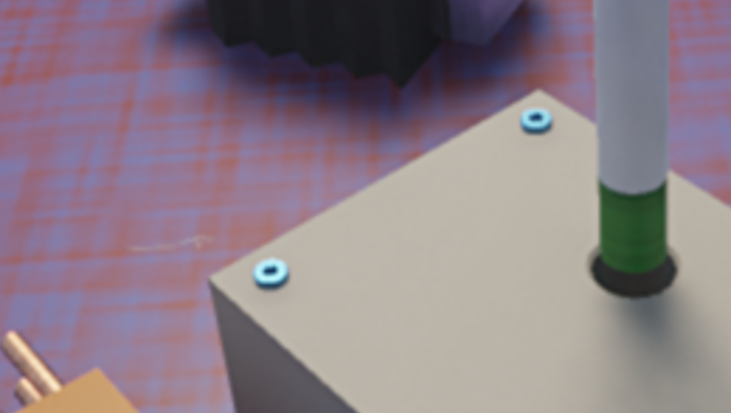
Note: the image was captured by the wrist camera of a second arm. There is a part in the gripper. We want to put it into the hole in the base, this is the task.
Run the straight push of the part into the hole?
Yes. It's lined up and straight, so push it straight in.
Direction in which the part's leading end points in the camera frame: [0.09, 0.81, 0.58]
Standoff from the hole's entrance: 0.002 m
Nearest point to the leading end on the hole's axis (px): [633, 256]
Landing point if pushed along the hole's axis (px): [633, 265]
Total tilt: 0°
